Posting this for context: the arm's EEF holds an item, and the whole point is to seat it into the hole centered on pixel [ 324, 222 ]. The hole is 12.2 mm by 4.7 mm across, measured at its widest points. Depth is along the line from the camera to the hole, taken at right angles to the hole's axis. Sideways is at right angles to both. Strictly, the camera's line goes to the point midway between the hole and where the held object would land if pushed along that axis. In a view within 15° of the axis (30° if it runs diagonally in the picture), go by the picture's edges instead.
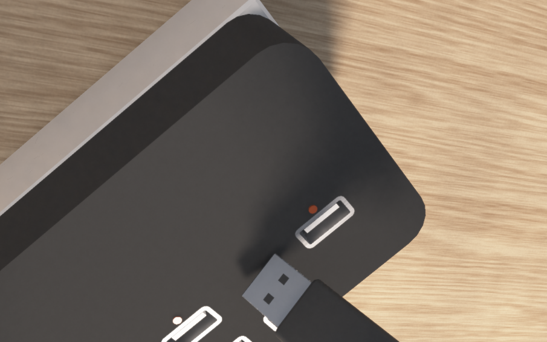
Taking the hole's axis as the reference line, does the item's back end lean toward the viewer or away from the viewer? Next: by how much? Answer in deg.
Away, 27°

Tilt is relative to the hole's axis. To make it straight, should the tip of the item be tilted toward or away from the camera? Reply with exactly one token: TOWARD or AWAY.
AWAY

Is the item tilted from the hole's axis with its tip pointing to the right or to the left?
Left

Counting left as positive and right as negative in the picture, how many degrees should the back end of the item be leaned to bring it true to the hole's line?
23°

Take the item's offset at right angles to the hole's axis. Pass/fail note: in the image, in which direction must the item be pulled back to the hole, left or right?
Right

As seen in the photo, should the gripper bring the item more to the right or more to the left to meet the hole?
It should bring it more to the right.

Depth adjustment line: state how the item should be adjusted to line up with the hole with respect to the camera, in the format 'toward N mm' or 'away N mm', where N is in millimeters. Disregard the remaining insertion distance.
toward 2.7 mm

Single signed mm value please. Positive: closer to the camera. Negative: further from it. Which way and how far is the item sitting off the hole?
-2.7
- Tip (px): (261, 275)
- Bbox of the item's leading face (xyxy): [240, 252, 280, 299]
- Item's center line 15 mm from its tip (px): (310, 317)
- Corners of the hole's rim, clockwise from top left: (298, 233), (340, 199), (350, 212), (310, 245)
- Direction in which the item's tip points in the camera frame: [-0.73, -0.49, 0.48]
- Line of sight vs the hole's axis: 37°
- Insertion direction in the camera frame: [-0.27, -0.41, 0.87]
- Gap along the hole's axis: 2.7 mm
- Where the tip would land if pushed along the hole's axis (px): (258, 269)
